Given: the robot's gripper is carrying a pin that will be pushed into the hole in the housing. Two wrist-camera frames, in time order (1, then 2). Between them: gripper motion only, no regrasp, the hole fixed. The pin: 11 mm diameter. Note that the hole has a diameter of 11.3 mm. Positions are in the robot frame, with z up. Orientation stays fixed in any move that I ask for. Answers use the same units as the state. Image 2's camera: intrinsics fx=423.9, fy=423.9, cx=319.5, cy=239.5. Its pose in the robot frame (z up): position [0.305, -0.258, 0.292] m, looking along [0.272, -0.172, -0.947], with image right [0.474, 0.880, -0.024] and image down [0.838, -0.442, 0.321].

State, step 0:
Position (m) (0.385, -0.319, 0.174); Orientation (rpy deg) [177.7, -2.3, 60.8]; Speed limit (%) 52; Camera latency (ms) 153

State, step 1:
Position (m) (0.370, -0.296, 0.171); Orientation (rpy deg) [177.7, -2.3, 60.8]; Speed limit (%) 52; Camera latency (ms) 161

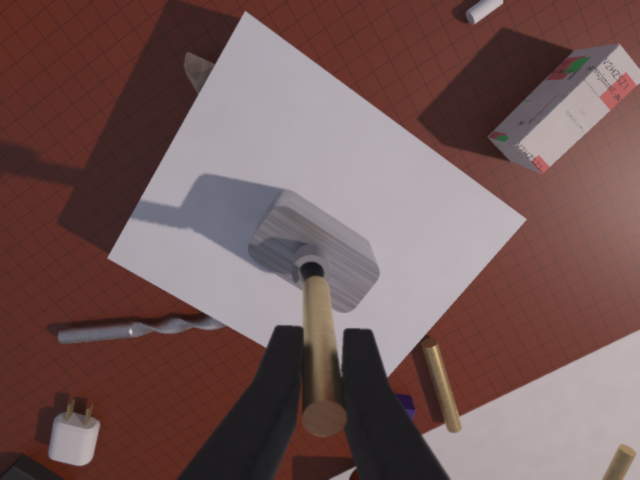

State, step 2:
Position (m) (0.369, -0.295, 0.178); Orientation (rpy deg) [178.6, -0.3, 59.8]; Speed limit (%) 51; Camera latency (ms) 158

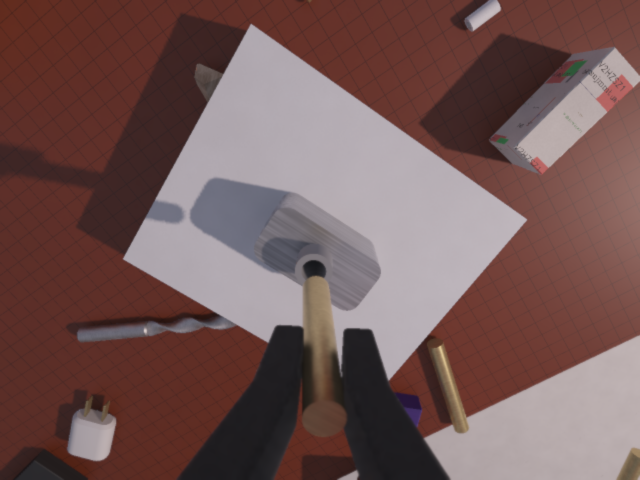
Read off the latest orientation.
[178.6, -0.3, 59.8]
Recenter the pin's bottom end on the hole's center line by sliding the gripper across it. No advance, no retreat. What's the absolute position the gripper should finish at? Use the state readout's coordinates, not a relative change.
(0.368, -0.296, 0.178)
